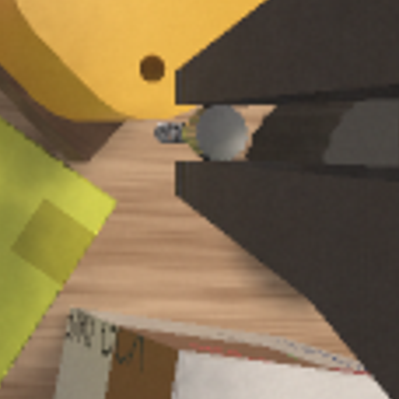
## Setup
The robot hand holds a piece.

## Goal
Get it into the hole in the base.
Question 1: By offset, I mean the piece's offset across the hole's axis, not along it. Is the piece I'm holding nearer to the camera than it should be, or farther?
It's nearer than it should be.
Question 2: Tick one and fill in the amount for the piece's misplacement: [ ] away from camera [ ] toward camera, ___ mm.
Toward camera, 2 mm
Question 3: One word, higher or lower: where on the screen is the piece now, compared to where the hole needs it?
lower
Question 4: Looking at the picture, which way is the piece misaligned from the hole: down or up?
Down
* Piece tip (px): (163, 132)
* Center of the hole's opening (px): (152, 68)
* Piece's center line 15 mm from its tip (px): (210, 132)
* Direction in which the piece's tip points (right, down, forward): [-0.39, 0.00, 0.92]
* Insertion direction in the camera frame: [-0.39, 0.00, 0.92]
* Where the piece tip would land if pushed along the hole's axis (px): (145, 132)
